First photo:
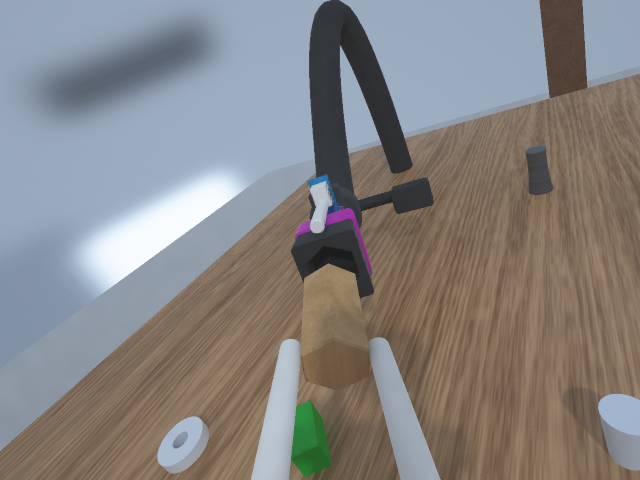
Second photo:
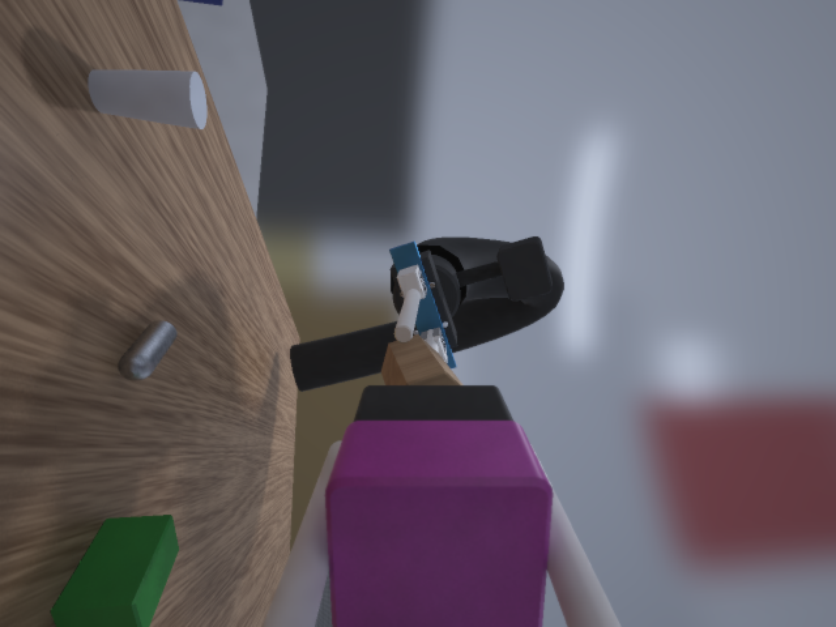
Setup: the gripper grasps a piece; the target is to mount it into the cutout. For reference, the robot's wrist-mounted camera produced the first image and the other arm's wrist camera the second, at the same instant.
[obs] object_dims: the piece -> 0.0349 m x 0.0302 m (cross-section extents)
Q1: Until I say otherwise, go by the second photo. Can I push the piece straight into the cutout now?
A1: Not yet. Tilt the piece's rear end 12° right, pivoting on its leading end. Turn it 15° counterclockwise, as seen from its rear end. Move the piece 2.4 mm left. Then push it straight in.
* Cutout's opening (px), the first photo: (332, 271)
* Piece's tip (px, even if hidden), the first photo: (330, 286)
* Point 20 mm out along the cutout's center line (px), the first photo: (332, 284)
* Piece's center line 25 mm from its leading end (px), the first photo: (332, 314)
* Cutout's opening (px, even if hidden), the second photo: (431, 440)
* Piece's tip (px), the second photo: (434, 407)
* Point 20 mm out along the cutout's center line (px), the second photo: (429, 416)
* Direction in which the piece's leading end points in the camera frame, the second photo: [0.20, 0.23, -0.95]
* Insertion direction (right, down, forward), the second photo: [0.00, 0.23, -0.97]
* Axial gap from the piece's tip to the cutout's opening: 28.5 mm
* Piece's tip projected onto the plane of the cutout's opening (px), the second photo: (437, 440)
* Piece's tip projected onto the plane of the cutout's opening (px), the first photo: (332, 268)
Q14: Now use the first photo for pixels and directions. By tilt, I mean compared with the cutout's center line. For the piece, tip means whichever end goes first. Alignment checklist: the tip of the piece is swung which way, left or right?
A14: left
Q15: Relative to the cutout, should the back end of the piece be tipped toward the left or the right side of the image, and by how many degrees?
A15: Toward the left side, 5 degrees
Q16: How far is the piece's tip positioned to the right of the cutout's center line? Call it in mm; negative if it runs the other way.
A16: -0.8
